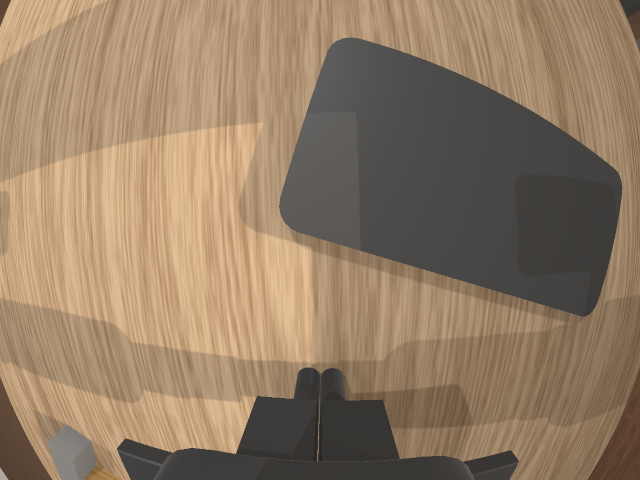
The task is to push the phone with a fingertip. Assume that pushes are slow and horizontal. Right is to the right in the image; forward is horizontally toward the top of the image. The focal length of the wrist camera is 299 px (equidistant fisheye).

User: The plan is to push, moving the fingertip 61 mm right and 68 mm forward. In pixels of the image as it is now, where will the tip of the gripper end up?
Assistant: [473, 224]

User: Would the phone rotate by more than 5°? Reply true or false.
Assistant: false
